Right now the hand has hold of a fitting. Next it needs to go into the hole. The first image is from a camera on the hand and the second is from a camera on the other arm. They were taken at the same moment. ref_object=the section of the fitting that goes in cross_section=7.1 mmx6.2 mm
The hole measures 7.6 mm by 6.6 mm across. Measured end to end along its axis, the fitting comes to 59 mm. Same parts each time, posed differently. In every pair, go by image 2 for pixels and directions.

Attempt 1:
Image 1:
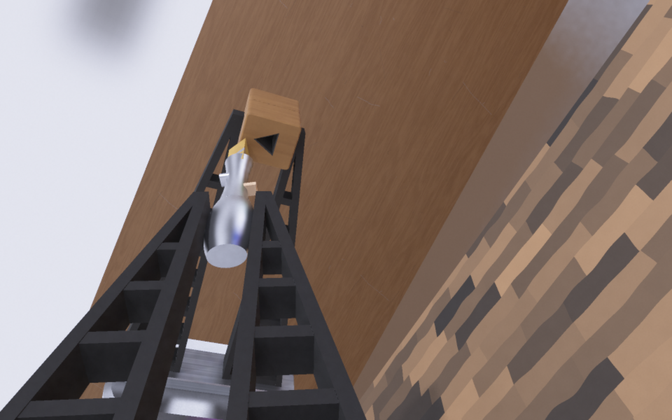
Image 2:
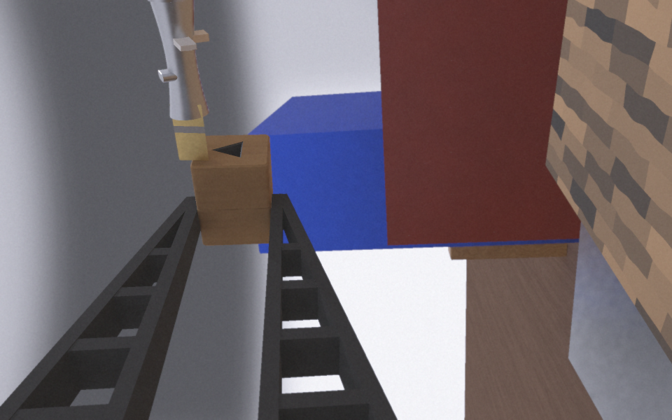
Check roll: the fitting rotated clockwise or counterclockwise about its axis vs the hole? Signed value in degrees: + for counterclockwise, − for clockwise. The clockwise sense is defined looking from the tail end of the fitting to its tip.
24
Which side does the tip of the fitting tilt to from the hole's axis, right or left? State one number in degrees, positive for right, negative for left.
0
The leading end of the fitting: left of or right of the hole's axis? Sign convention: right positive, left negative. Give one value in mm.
-9
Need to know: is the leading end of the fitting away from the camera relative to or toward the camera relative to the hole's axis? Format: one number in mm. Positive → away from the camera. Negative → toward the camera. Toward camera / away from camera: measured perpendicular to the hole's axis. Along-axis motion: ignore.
-3
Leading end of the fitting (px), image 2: (196, 156)
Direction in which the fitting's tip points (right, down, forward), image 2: [-0.02, 0.83, 0.56]

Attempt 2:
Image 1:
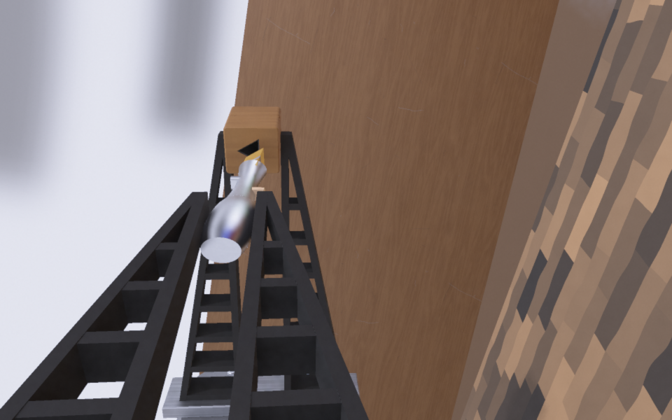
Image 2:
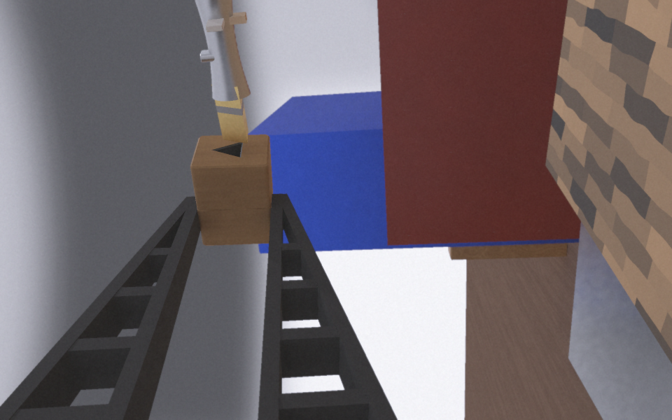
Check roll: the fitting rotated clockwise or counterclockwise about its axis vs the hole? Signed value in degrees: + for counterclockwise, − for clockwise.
1
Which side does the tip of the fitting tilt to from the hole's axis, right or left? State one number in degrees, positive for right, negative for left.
5
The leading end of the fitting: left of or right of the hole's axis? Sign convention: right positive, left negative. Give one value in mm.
2
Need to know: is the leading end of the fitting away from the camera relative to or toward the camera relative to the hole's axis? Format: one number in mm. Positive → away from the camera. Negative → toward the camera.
-1
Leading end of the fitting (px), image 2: (239, 138)
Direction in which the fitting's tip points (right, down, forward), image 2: [0.06, 0.82, 0.57]
